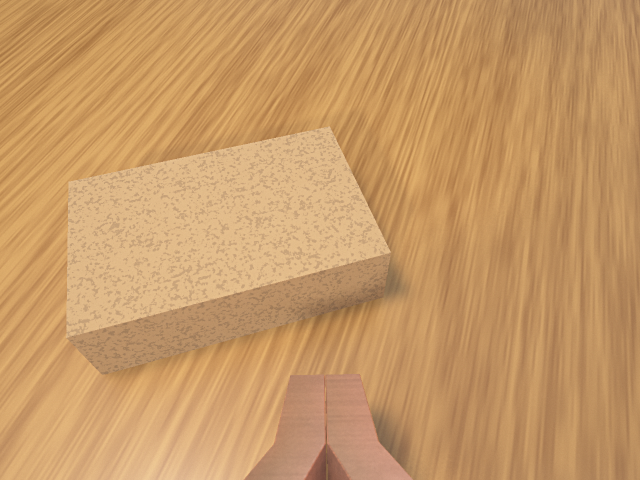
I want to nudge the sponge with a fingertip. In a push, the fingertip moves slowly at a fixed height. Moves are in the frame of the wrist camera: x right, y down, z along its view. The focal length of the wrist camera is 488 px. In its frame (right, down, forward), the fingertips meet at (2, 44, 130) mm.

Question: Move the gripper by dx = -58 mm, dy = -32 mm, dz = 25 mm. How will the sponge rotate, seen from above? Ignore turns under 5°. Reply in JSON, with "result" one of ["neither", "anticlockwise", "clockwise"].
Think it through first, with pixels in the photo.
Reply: The push goes from (325, 406) to (142, 278).
In the photo, it goes mostly left.
The center of mass is at (226, 239). Projected to the push's height, it's at (223, 229).
The push's line passes below the center of mass.
Pushing left, below the center of mass, turns it clockwise.
Answer: {"result": "clockwise"}
